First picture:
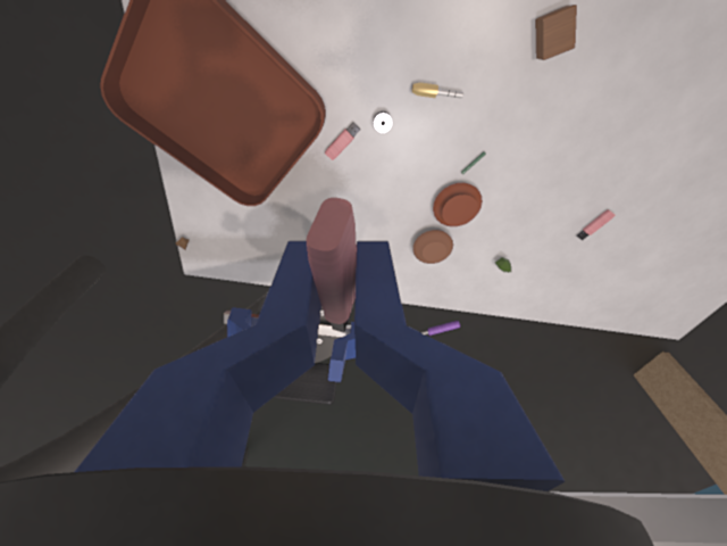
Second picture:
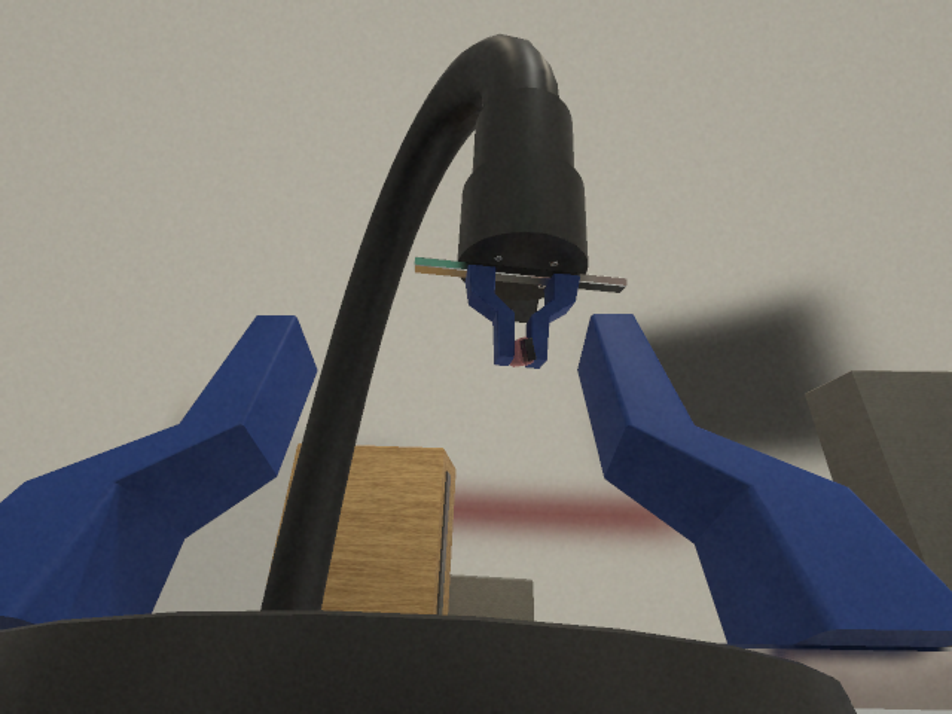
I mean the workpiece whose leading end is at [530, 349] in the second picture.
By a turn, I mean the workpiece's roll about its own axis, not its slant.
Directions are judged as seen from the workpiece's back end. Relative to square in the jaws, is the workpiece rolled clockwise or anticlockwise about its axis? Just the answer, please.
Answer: clockwise
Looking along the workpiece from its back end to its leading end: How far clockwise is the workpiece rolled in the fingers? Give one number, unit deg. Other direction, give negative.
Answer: 16
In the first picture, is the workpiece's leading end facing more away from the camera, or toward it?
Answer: away
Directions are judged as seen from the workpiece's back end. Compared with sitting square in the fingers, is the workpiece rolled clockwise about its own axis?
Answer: yes
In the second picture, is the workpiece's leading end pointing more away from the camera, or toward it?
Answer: toward
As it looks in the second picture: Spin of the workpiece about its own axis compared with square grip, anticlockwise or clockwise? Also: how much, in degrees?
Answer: anticlockwise, 16°
